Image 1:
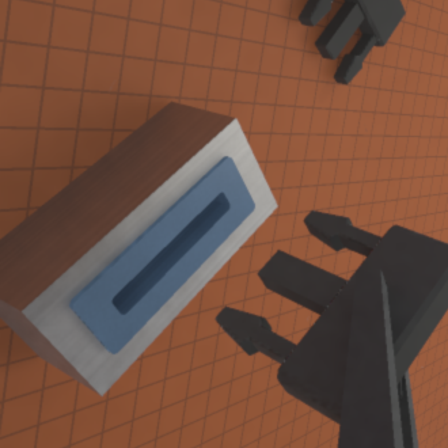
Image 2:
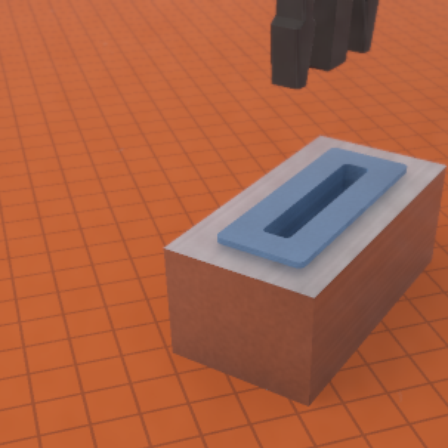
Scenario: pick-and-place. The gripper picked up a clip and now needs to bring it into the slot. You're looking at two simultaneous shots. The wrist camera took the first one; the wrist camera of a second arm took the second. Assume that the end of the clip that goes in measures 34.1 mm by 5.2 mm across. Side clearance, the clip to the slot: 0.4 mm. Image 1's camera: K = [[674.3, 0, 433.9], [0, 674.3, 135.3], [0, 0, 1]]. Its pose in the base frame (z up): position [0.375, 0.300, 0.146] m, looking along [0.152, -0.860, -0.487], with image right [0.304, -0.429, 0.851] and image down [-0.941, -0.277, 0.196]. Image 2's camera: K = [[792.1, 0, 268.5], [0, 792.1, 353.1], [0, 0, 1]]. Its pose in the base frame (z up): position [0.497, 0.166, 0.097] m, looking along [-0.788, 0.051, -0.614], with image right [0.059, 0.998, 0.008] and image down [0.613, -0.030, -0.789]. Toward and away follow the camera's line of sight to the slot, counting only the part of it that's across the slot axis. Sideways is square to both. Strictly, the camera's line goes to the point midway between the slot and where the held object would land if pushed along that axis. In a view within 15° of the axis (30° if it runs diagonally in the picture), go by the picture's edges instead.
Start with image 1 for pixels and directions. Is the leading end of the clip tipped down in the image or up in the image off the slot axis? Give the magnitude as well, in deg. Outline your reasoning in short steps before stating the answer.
Leading end at (270, 268)
30 mm back along its center line: (379, 319)
If it were straight, that would be at (386, 313)
The difference has a component of 7.7 px down in the image
At about 5.47 px/mm, that's 7.7 / 5.47 = 1.4 mm
Its back end leans asin(1.4 / 30) = 3° that way, so its leading end points up in the image
Answer: 3° up
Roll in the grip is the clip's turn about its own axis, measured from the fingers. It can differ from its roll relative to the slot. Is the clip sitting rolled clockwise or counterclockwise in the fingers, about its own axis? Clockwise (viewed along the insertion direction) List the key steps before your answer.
Across its leading end, its midline runs from (219, 325) to (316, 216)
Square in the fingers, that would run from (218, 323) to (317, 219)
So it's rolled about 3° counterclockwise
Answer: counterclockwise
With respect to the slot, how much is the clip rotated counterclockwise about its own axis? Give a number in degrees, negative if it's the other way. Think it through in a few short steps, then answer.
Across its leading end, its midline runs from (219, 325) to (316, 216)
Matched to the slot, that would run from (218, 323) to (317, 219)
So it's rolled about 3° counterclockwise
Answer: 3
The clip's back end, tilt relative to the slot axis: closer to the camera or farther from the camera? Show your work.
If it were straight, the clip would be seen about 51° from end-on
It's seen about 48° from end-on
Its back end leans 51 - 48 = 3° closer to the camera, so its leading end points farther from the camera
Answer: closer
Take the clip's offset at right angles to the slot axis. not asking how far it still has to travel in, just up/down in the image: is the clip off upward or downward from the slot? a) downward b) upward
b
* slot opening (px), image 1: (175, 250)
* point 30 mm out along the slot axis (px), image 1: (271, 290)
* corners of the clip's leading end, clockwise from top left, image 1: (312, 209), (320, 224), (225, 332), (214, 318)
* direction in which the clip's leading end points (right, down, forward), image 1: [-0.81, -0.22, 0.54]
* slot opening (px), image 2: (319, 197)
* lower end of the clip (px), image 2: (324, 65)
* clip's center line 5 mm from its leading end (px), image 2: (327, 35)
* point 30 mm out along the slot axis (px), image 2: (327, 42)
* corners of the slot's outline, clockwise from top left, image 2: (260, 230), (345, 162), (370, 169), (288, 239)
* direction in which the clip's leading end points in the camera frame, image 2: [-0.06, 0.81, 0.58]
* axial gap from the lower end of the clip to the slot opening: 27.2 mm
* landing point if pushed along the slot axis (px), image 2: (317, 207)
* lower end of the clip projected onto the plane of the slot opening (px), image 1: (185, 233)
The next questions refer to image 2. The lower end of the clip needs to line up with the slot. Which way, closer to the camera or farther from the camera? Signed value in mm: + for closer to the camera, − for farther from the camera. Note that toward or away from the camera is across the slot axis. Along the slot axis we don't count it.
-4.1
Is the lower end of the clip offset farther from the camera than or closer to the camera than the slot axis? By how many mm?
4.1 mm closer
